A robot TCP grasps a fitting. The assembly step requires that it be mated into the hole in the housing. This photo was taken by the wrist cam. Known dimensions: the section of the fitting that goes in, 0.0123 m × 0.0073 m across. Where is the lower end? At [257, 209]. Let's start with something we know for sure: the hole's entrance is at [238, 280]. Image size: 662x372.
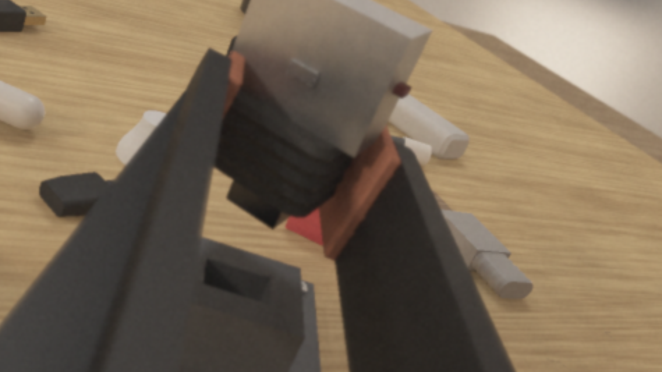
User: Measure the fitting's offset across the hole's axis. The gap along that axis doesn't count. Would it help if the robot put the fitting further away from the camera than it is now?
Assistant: No
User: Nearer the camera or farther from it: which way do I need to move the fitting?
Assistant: Nearer the camera.
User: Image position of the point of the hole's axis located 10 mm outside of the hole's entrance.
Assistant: [255, 239]
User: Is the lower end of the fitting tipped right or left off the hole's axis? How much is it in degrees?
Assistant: 0.8 degrees left
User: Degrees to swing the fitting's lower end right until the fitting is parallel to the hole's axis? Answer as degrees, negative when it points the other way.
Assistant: 0.8
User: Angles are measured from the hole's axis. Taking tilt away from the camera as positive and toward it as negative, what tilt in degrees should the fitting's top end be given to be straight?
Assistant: +2.1°
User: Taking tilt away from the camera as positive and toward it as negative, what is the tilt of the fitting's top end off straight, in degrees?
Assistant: -2.1°
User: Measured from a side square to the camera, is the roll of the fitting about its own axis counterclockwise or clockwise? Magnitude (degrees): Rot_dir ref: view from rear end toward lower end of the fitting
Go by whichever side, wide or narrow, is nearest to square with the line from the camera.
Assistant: 18.3 degrees clockwise
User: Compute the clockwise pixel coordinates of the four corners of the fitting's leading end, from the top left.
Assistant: [226, 199], [243, 189], [287, 218], [272, 230]
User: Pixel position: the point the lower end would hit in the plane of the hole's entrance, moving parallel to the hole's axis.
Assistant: [241, 246]
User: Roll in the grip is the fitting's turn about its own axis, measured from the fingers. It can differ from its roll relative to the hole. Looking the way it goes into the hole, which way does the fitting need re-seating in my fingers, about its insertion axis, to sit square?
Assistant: Counterclockwise
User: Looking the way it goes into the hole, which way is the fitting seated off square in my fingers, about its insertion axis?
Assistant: Clockwise
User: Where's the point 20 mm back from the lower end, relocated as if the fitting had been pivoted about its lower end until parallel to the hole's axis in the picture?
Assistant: [291, 126]
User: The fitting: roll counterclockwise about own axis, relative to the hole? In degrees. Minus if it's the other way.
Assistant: -28.5
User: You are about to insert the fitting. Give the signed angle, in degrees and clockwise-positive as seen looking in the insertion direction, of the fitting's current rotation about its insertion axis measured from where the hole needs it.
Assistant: +28.5°
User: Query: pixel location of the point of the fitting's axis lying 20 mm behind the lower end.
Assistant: [292, 128]
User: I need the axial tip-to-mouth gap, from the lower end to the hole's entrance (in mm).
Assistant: 10
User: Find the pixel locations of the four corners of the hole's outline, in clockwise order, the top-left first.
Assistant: [207, 256], [271, 277], [270, 304], [202, 282]
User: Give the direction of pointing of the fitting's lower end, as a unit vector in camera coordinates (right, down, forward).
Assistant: [-0.34, 0.85, 0.40]
